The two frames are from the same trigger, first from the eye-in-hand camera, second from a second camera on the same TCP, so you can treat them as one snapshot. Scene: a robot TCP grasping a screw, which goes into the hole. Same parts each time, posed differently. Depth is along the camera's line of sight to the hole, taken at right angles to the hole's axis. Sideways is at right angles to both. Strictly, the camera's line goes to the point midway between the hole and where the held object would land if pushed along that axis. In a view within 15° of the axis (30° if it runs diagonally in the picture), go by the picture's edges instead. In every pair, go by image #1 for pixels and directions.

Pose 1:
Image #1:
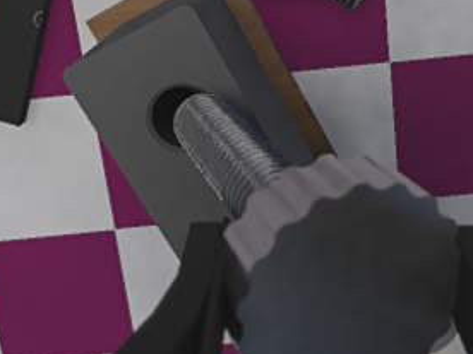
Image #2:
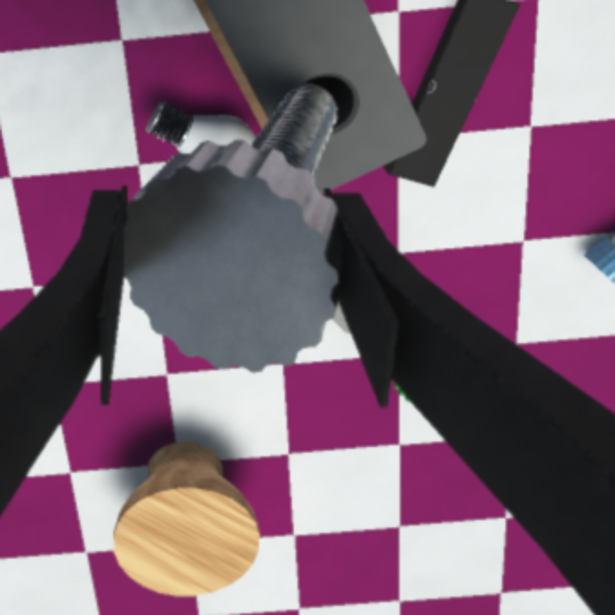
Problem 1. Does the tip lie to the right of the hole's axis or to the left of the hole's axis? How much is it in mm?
Right, 5 mm
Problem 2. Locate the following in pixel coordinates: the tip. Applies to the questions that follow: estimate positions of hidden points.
(202, 121)
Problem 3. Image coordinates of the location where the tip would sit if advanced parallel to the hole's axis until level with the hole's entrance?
(203, 117)
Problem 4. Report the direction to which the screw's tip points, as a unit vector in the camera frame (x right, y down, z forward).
[-0.37, -0.27, 0.89]
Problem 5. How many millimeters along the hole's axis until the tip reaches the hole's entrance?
3 mm

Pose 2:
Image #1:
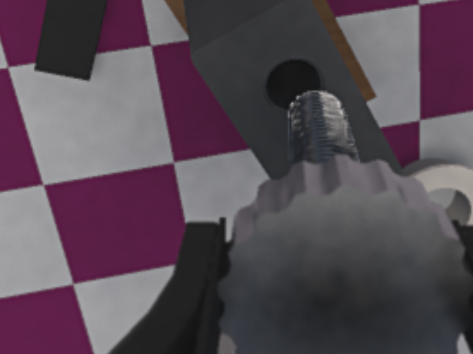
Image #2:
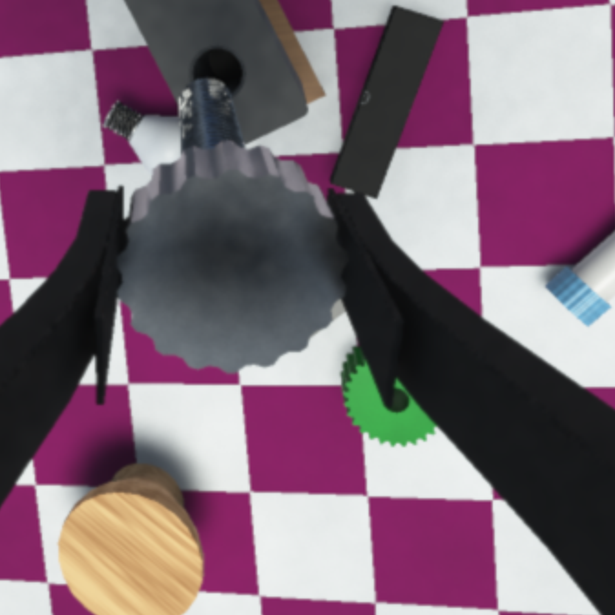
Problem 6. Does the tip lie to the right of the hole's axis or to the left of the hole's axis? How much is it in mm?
Right, 2 mm
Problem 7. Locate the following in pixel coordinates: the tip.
(316, 117)
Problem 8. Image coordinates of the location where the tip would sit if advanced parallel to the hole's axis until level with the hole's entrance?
(295, 71)
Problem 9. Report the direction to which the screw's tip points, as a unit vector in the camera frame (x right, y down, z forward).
[0.00, -0.28, 0.96]
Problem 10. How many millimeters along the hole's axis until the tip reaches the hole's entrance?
30 mm

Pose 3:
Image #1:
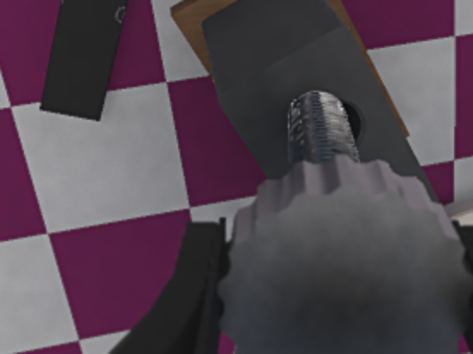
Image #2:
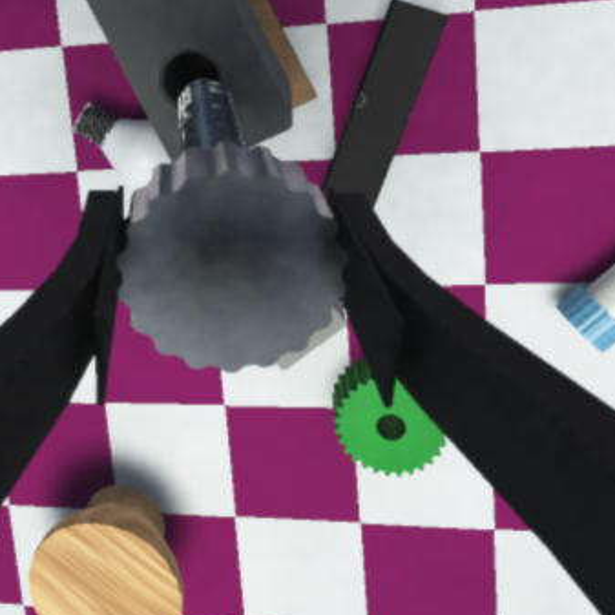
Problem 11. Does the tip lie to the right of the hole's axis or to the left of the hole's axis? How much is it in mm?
Left, 2 mm
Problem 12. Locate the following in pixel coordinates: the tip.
(316, 117)
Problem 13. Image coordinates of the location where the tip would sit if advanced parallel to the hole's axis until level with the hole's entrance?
(314, 112)
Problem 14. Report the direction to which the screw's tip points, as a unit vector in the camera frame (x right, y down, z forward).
[0.00, -0.28, 0.96]
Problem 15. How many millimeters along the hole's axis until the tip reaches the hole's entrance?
3 mm

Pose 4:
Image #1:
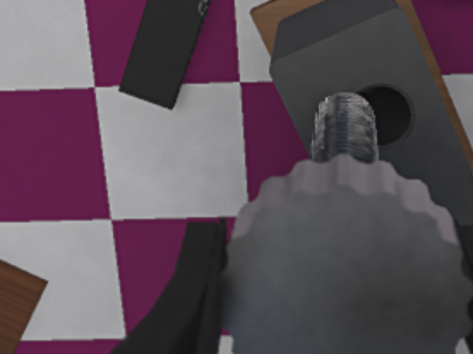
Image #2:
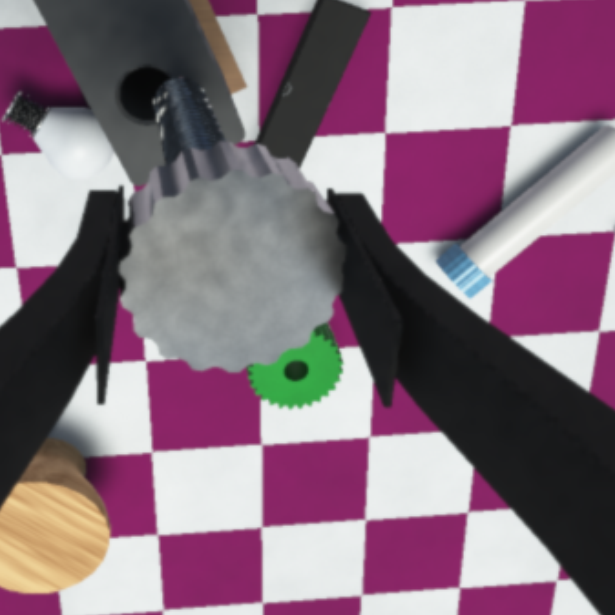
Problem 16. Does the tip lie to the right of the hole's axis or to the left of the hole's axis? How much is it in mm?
Left, 9 mm
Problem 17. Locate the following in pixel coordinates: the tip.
(345, 118)
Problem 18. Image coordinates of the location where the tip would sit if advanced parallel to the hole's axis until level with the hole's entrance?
(344, 114)
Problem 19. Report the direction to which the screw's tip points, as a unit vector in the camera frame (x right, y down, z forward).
[0.09, -0.28, 0.96]
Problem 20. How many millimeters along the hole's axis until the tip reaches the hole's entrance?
4 mm

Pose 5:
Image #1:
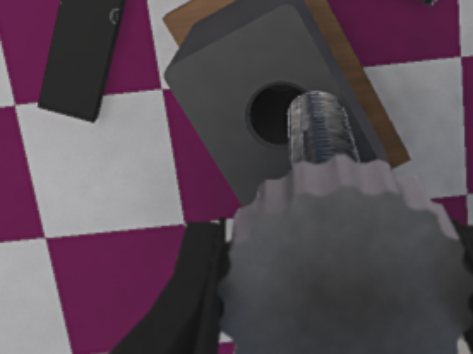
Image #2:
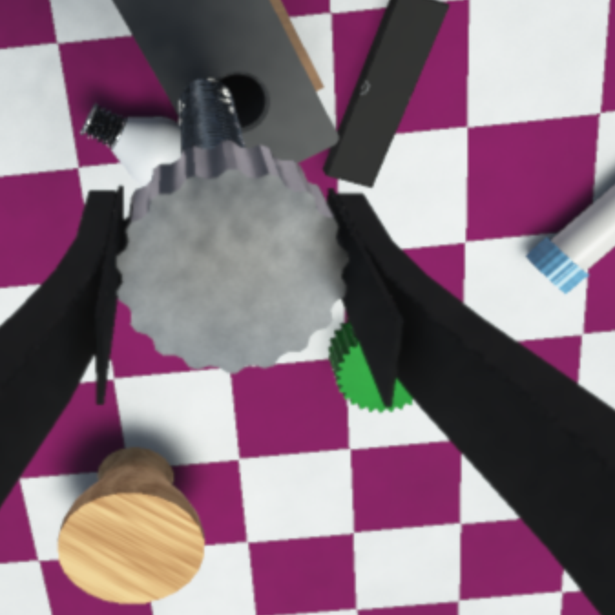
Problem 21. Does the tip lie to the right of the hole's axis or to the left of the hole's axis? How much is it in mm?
Right, 9 mm
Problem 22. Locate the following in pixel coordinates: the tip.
(316, 117)
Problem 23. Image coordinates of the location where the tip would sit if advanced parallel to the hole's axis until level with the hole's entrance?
(316, 117)
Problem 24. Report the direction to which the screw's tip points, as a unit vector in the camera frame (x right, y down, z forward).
[0.00, -0.28, 0.96]
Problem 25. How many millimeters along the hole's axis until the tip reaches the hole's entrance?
0 mm

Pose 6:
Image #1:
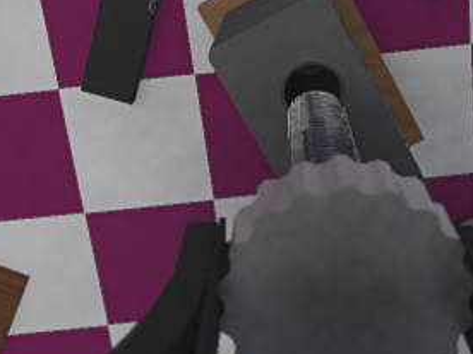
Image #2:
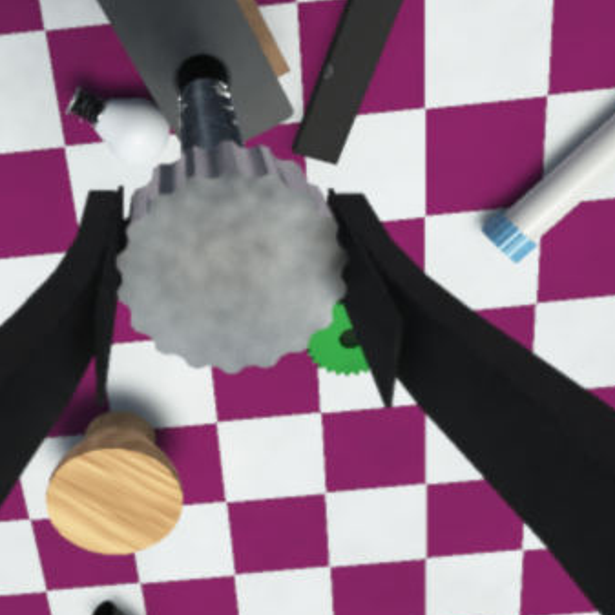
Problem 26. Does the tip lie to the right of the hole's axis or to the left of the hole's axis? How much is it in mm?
0 mm
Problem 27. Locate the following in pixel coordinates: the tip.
(316, 117)
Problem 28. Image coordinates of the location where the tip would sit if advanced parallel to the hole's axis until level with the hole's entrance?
(312, 93)
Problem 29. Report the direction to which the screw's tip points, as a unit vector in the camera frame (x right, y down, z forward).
[0.00, -0.28, 0.96]
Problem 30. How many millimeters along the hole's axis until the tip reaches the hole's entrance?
23 mm
